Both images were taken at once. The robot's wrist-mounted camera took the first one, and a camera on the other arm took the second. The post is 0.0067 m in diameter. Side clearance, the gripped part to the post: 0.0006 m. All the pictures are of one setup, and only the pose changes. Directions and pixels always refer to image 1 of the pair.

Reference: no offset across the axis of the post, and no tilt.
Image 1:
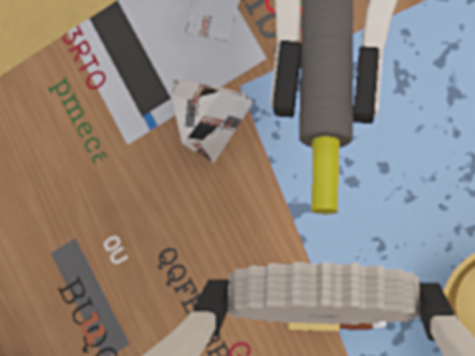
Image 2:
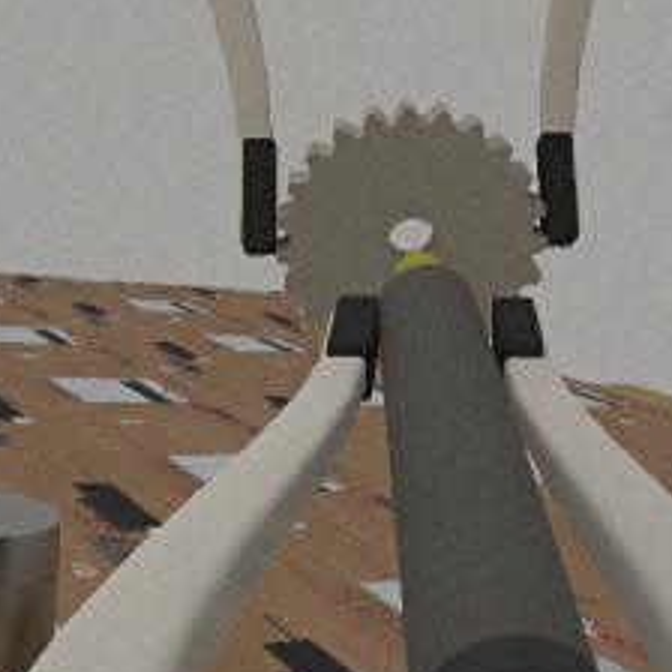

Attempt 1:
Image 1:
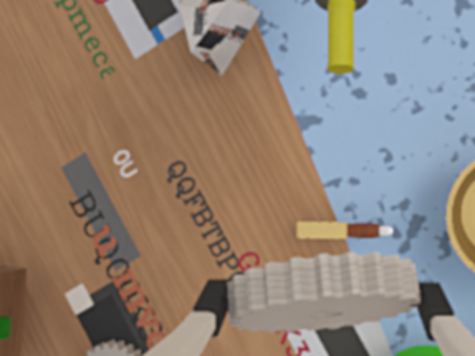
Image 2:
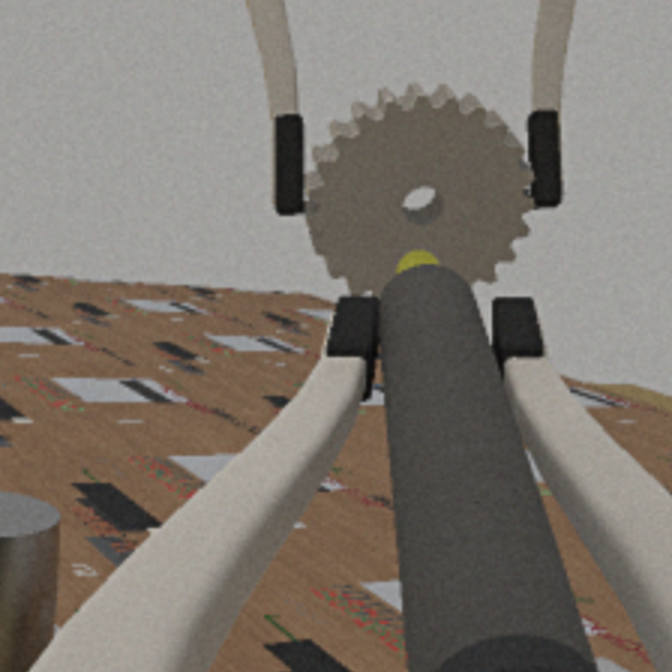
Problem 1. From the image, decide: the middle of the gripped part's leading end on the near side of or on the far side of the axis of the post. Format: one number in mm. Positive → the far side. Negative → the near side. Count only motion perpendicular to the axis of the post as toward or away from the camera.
3
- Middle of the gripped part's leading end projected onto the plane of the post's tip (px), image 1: (324, 73)
